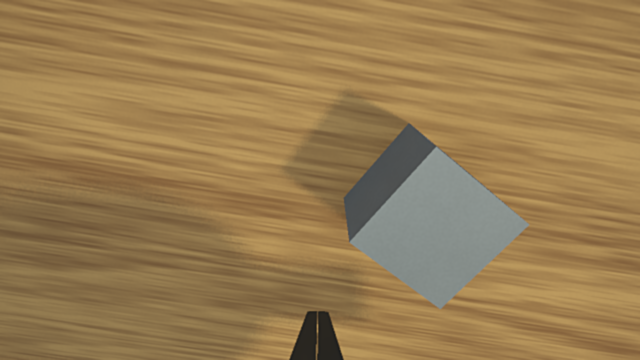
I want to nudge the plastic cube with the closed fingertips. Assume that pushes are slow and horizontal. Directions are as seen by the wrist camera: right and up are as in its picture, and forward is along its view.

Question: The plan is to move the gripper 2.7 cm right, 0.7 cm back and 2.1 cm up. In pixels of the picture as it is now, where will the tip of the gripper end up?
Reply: (416, 247)

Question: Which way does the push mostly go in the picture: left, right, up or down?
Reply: right

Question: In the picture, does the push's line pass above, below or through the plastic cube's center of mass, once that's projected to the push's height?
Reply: Below it

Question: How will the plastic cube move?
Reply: It slides, and turns counterclockwise by about 20° (seen from above).
